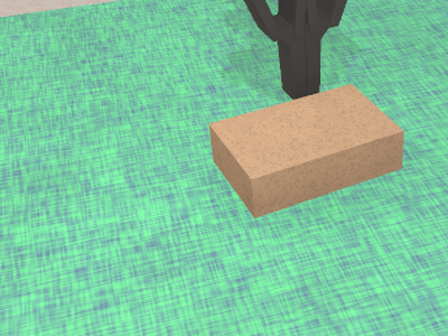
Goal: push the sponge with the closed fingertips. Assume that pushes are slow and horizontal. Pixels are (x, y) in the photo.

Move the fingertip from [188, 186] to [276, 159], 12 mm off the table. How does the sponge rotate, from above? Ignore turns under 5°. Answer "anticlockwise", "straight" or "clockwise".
straight
